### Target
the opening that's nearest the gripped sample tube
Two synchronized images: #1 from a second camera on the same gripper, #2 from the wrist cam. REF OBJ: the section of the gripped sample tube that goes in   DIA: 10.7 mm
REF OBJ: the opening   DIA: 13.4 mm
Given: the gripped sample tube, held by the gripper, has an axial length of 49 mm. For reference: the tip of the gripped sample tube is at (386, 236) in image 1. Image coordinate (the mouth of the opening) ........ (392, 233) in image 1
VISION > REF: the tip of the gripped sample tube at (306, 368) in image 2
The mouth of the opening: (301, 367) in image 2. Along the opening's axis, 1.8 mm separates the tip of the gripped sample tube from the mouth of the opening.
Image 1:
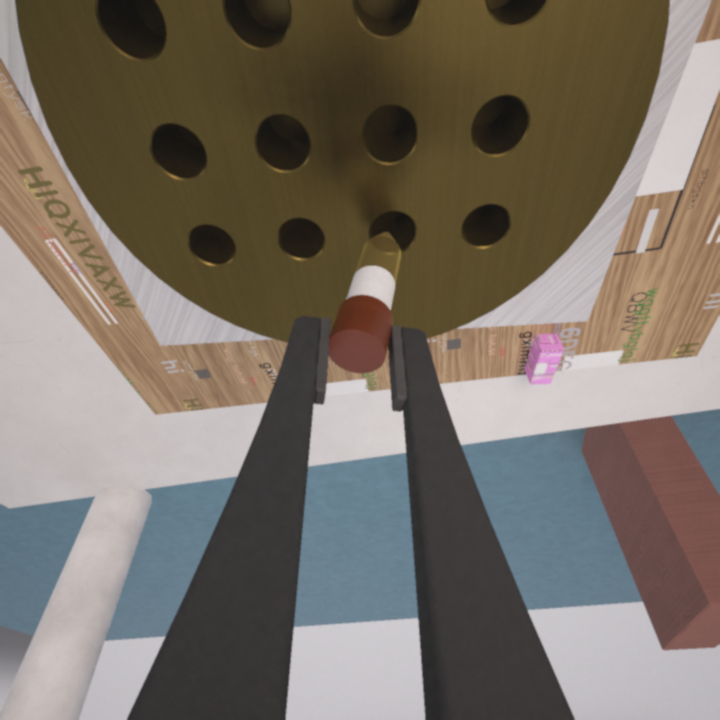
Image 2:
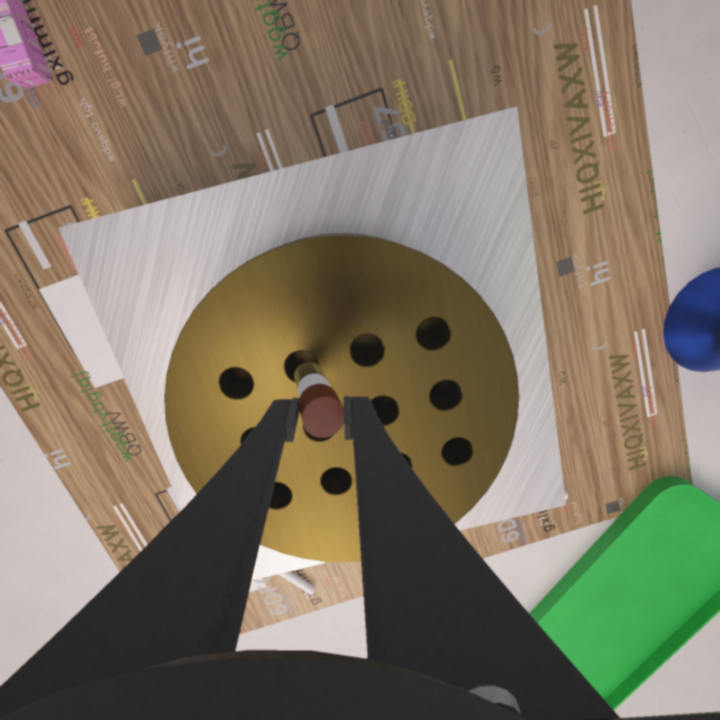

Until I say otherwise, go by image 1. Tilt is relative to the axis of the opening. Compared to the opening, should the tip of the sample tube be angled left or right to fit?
Left.

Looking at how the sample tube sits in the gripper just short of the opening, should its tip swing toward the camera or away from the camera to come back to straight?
Its tip should swing 2° toward the camera.
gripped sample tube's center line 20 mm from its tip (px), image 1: (376, 275)
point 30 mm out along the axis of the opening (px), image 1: (399, 297)
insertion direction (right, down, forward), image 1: [0.00, -0.72, 0.70]
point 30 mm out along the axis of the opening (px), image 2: (294, 395)
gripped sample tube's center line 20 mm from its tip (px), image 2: (312, 384)
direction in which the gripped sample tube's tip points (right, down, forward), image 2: [-0.22, -0.27, 0.94]
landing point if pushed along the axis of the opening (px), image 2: (306, 366)
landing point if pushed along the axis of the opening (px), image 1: (386, 232)
